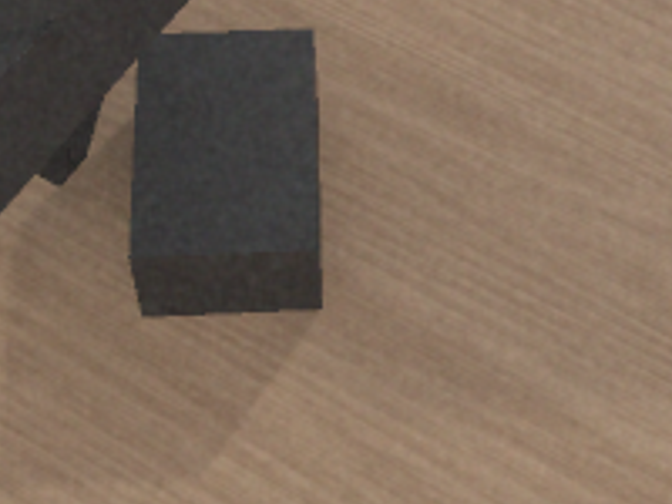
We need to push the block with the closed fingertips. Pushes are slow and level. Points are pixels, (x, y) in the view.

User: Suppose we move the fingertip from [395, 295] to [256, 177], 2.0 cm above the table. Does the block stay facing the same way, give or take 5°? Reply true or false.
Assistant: false
